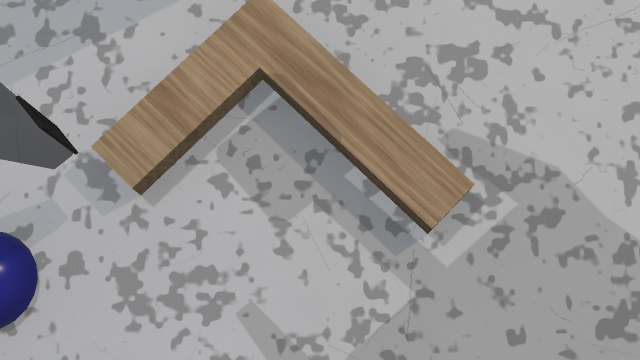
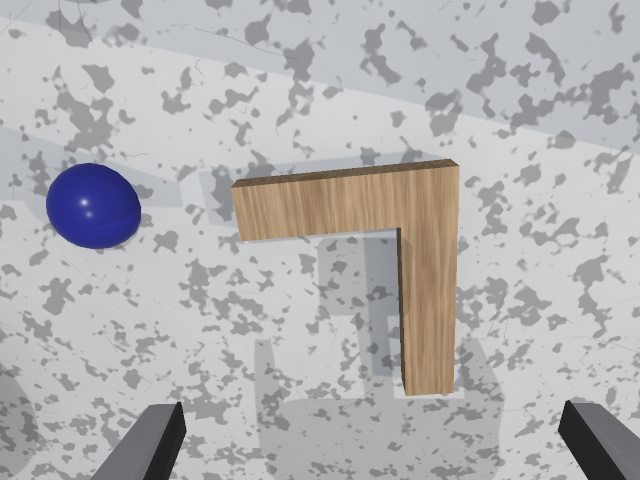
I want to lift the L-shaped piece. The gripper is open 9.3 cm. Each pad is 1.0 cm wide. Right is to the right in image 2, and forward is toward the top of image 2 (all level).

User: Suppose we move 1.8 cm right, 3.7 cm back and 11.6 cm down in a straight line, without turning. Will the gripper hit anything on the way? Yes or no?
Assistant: Yes
